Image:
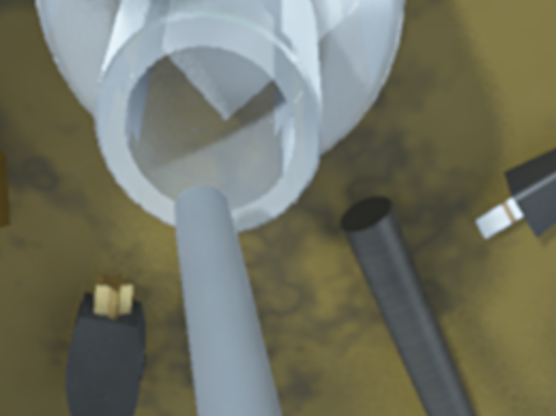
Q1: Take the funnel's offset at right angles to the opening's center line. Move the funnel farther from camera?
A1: No
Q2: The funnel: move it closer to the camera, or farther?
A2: Closer
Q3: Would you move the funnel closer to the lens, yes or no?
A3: Yes
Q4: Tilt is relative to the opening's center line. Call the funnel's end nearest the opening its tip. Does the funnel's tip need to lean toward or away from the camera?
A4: It needs to lean away from the camera.
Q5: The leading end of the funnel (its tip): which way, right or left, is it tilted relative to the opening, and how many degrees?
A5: Left, 10°
